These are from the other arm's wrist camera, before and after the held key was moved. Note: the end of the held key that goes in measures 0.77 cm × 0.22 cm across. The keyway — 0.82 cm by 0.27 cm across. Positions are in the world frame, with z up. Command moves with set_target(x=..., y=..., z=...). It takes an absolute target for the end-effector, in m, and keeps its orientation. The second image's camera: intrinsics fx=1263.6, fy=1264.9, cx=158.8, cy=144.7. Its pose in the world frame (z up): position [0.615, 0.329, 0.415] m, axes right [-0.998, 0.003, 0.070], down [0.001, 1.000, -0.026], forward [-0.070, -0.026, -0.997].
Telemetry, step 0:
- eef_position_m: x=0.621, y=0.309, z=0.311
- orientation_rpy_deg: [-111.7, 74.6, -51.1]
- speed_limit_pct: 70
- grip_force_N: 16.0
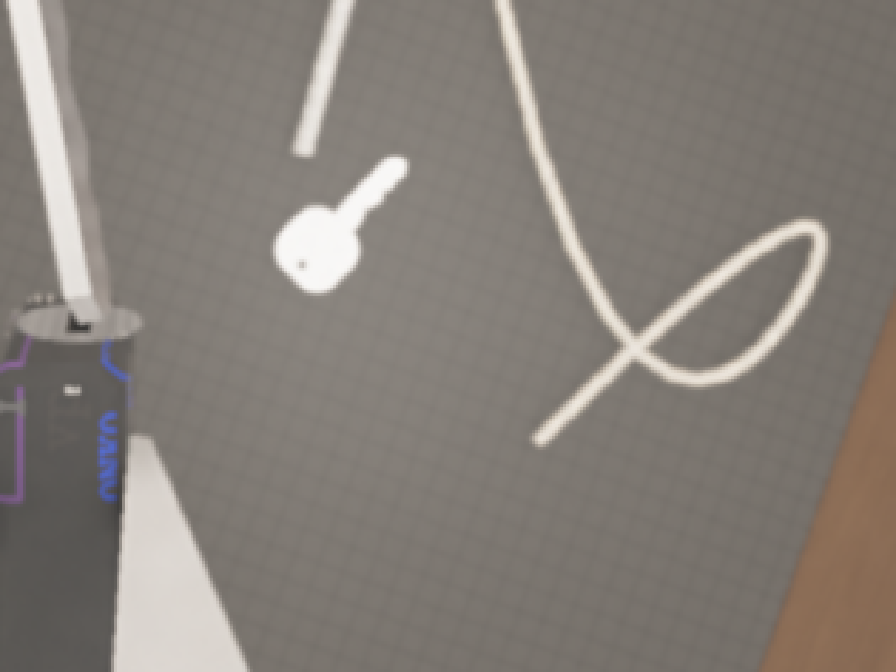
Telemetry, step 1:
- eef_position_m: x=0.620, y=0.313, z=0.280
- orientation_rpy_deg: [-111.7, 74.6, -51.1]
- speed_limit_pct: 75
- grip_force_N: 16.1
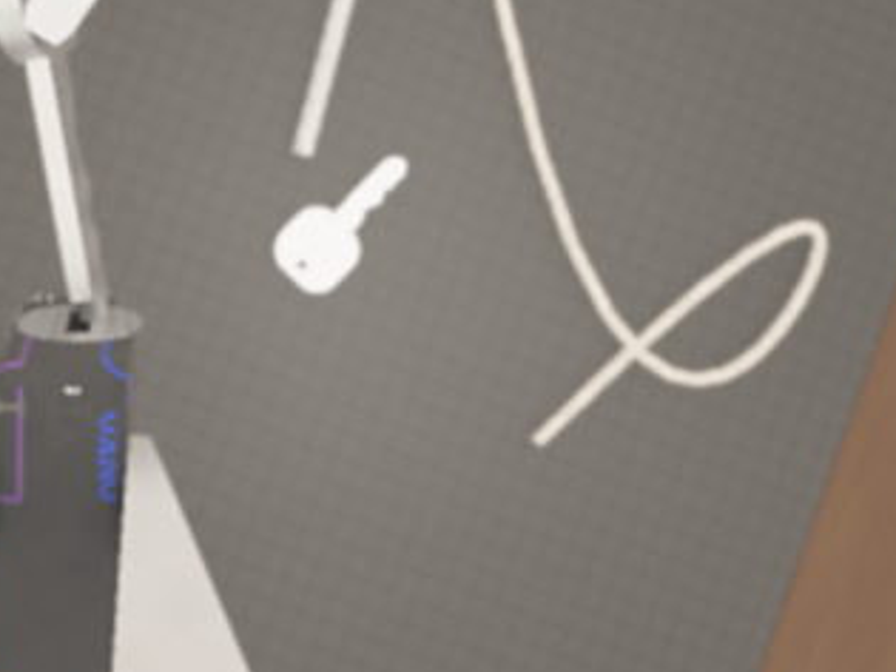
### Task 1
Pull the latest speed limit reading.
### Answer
75%
